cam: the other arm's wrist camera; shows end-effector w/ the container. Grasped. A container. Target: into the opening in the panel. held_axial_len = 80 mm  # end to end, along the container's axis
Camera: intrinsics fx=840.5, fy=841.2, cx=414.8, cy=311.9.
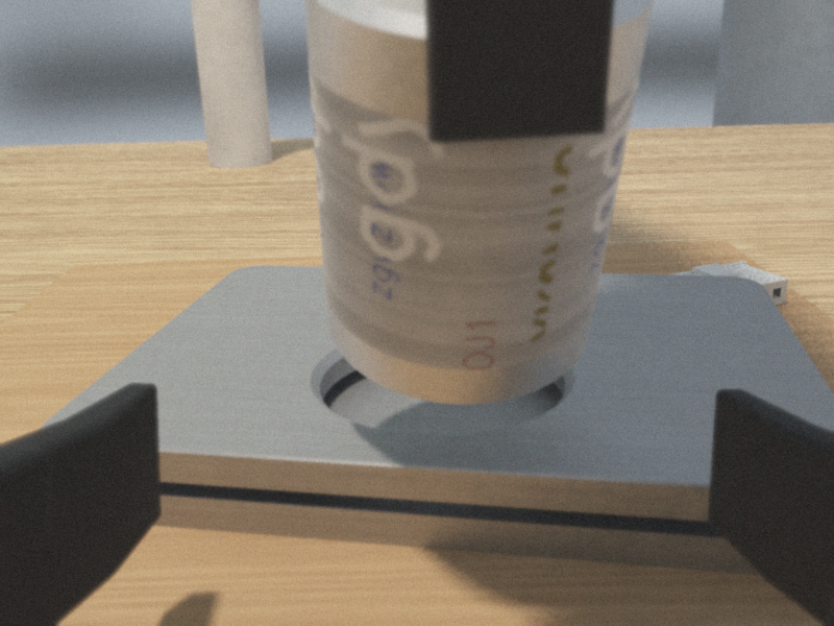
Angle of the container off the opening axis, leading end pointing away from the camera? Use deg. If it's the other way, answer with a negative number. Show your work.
If it were straight, the container would be seen about 69° from end-on
It's seen about 50° from end-on
Its back end leans 69 - 50 = 19° closer to the camera, so its leading end points farther from the camera
=> +19
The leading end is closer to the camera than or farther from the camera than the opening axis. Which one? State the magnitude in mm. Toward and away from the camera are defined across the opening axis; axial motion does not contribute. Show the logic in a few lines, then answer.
Leading end at [457, 317], opening at [441, 371]
Gap along the axis ≈ 19.5 mm
Pushed straight in, it lands at [458, 406]
Its miss has a component of 34.6 px closer to the camera
Scale that way ≈ 2.0 px/mm
Offset = 34.6 / 2.0 = 17.3 mm
=> 17.3 mm closer
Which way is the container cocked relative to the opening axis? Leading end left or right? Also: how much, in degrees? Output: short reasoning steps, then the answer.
Leading end at [457, 317]
30 mm back along its center line: [465, 186]
If it were straight, that would be at [455, 167]
The difference has a component of 8.9 px right
At about 5.53 px/mm, that's 8.9 / 5.53 = 1.6 mm
Its back end leans asin(1.6 / 30) = 3° that way, so its leading end points left
=> 3° left
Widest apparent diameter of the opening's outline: 245 px
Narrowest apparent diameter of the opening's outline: 103 px
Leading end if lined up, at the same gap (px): [439, 290]
